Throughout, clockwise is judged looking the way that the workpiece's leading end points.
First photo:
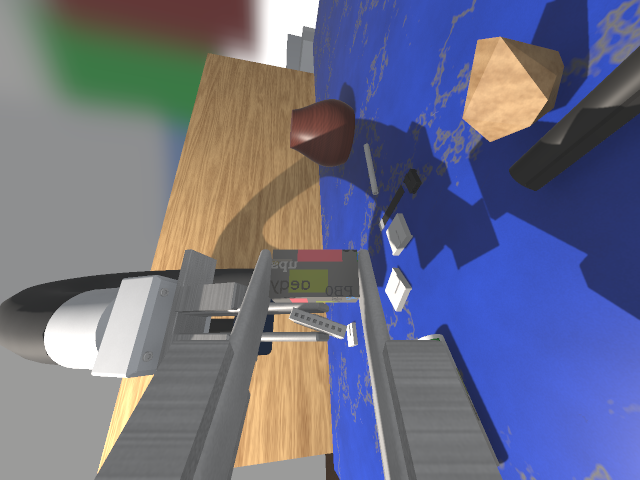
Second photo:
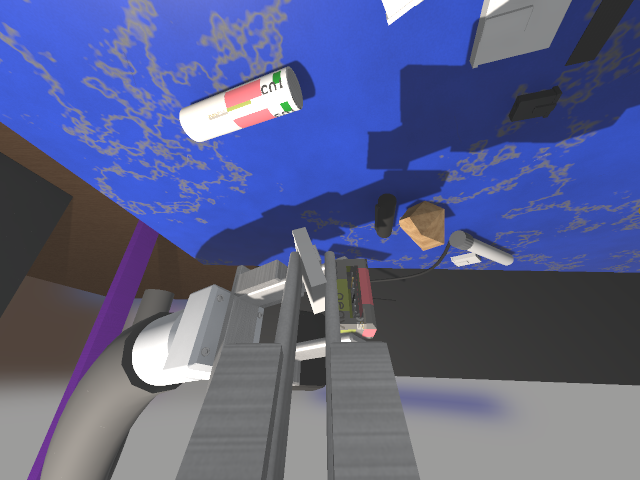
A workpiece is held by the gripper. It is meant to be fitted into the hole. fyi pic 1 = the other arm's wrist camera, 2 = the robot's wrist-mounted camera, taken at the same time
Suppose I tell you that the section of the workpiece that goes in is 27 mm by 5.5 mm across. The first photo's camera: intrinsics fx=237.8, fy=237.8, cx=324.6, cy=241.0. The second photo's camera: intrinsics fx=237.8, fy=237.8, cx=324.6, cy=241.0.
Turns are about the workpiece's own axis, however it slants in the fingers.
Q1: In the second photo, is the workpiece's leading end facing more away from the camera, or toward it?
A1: Away
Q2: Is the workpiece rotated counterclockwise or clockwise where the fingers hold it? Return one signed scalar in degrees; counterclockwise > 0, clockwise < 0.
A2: 18.5
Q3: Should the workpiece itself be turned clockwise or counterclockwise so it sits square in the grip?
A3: Clockwise
